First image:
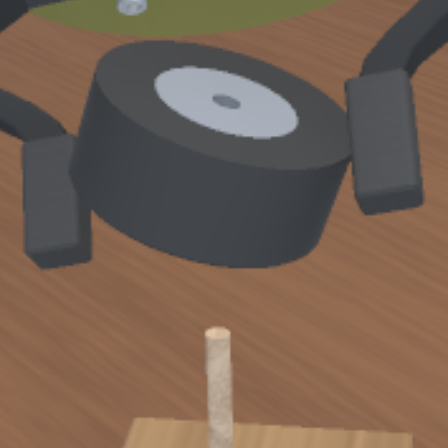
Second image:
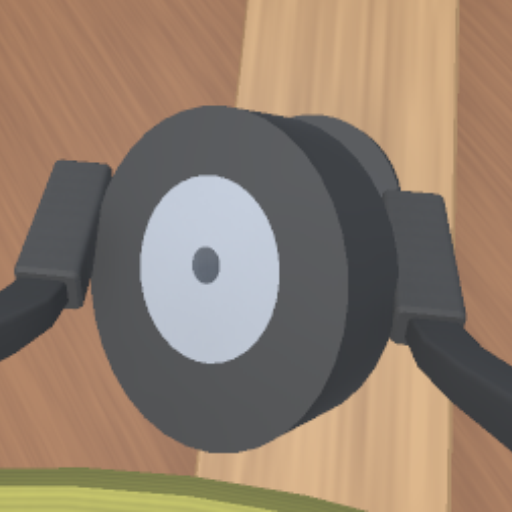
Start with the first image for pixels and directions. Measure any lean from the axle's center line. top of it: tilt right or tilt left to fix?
left

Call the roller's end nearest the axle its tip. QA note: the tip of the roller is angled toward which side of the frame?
Left

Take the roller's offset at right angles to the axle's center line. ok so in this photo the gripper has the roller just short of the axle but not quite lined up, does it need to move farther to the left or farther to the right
farther to the right

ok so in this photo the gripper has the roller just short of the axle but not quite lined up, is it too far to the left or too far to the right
too far to the left

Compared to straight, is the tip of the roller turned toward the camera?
No

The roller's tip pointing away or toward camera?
away

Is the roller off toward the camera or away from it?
away
